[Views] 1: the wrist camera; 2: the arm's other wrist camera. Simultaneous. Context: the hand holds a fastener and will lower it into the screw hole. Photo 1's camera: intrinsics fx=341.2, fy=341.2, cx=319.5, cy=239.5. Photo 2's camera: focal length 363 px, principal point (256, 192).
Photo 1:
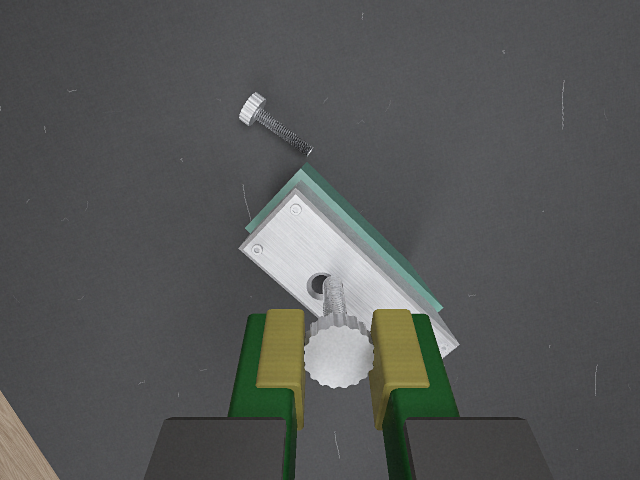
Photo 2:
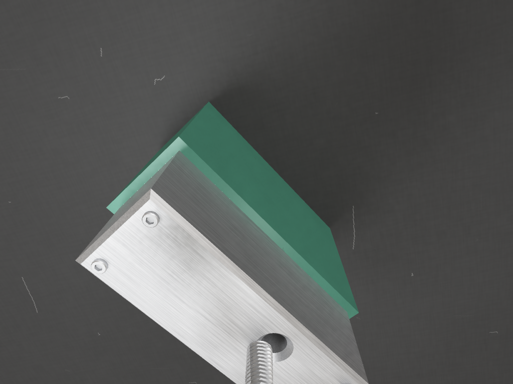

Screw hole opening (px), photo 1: (321, 286)
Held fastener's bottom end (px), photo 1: (332, 284)
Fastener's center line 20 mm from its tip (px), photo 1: (334, 309)
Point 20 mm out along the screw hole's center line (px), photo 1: (321, 309)
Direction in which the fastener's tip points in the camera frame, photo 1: [0.00, -0.28, 0.96]
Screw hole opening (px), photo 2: (274, 347)
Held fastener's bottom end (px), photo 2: (259, 349)
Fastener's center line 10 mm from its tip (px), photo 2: (259, 377)
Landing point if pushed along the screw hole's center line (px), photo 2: (259, 348)
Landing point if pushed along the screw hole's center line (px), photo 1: (332, 284)

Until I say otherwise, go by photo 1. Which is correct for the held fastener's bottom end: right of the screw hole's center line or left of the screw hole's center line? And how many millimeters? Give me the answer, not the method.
Right, 4.4 mm

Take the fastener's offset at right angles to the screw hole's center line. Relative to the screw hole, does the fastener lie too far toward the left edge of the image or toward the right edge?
It lies too far toward the right edge.
